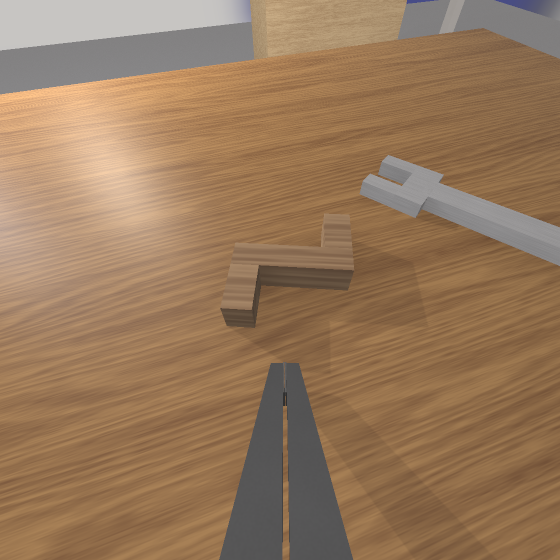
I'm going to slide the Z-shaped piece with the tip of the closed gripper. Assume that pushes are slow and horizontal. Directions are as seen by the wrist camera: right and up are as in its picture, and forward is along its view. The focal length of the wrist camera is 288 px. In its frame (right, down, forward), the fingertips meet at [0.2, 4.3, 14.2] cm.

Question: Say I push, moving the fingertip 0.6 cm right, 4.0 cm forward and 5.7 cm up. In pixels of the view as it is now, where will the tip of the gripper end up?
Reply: [292, 258]

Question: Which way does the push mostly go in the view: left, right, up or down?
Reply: up

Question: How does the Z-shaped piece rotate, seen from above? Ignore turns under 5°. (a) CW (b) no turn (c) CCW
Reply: b
